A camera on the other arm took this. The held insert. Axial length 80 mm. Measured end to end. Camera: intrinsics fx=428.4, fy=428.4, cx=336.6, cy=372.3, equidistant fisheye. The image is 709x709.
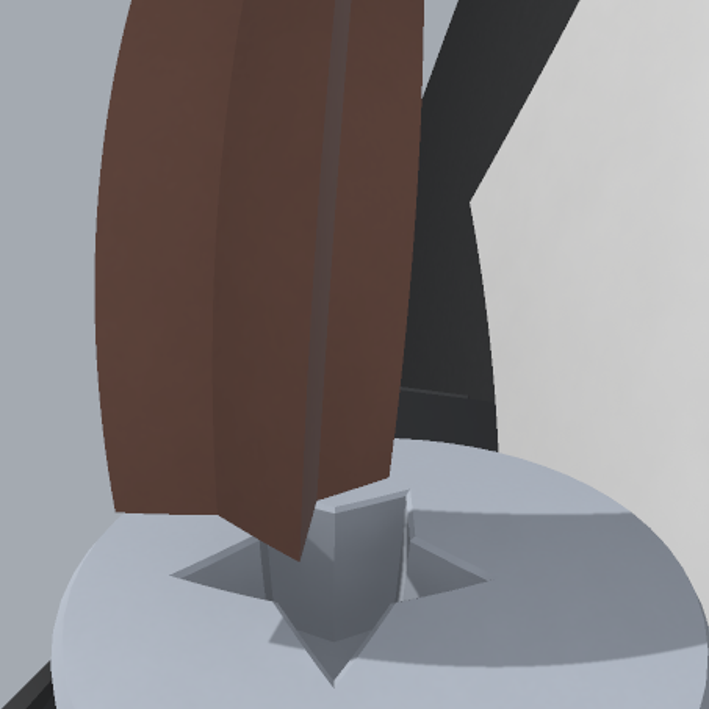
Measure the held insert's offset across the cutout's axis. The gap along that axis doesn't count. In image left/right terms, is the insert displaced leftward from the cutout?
Yes
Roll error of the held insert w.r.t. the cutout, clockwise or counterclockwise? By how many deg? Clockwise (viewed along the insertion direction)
counterclockwise, 25°
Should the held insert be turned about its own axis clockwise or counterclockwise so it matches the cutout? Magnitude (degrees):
clockwise, 25°
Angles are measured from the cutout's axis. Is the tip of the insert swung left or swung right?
It's swung left.
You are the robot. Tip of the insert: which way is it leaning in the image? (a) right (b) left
b
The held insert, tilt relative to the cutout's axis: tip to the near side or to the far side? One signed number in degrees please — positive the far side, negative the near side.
1
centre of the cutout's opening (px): (334, 553)
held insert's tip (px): (251, 475)
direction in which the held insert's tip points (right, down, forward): [-0.07, 0.97, 0.24]
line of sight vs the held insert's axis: 62°
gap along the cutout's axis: 9.9 mm
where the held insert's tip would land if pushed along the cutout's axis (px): (258, 558)
